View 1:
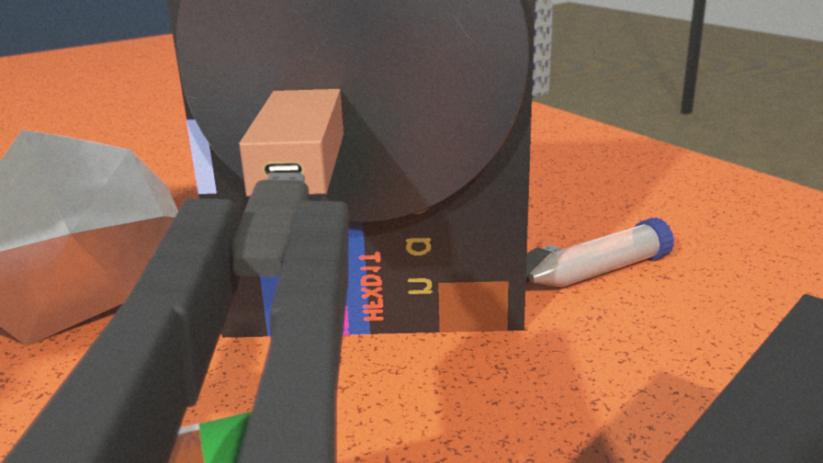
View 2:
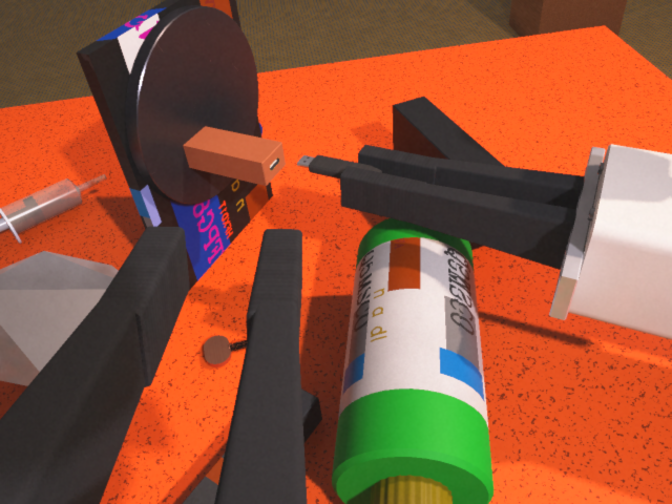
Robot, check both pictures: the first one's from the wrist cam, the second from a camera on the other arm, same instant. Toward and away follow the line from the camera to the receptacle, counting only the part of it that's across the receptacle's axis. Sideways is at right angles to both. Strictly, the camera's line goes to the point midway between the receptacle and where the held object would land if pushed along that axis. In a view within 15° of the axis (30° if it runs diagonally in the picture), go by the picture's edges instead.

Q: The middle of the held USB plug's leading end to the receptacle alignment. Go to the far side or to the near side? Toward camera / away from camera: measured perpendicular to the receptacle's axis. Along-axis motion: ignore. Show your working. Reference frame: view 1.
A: View 1: leading end at (286, 177), receptacle at (283, 169)
View 2: leading end at (300, 160), receptacle at (274, 164)
Let g be the gap along the axis, d the offset away from view 1's camera, and s the offset to the right in view 1
s ≈ 1.4 mm
In view 1 it looks 1.3 mm out along the axis: 0.39 g + 0.92 d - 0.01 s = 1.3
In view 2 it looks 11.8 mm out along the axis: 0.87 g + 0.1 d + 0.48 s = 11.8
Solving: g = 13.3 mm, d = -4.2 mm
Answer: Far side
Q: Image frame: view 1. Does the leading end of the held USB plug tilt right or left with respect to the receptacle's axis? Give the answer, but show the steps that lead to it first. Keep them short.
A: Leading end at (286, 177)
30 mm back along its center line: (266, 239)
If it were straight, that would be at (260, 236)
The difference has a component of 6.2 px right
At about 5.53 px/mm, that's 6.2 / 5.53 = 1.1 mm
Its back end leans asin(1.1 / 30) = 2° that way, so its leading end points left
Answer: Left
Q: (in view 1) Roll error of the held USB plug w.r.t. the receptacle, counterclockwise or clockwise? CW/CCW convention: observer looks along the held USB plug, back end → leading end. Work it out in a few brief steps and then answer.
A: Across its leading end, its midline runs from (267, 177) to (305, 178)
Matched to the receptacle, that would run from (267, 178) to (304, 176)
So it's rolled about 4° clockwise
Answer: Clockwise
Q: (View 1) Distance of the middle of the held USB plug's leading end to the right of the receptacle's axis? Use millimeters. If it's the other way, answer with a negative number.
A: 1.4
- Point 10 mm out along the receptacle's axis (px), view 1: (276, 185)
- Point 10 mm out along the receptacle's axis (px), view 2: (292, 168)
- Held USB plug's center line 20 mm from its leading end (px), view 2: (338, 168)
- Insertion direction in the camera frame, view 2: [-0.89, -0.25, 0.37]
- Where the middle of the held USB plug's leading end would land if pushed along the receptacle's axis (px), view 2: (276, 155)
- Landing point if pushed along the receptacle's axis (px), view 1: (295, 157)
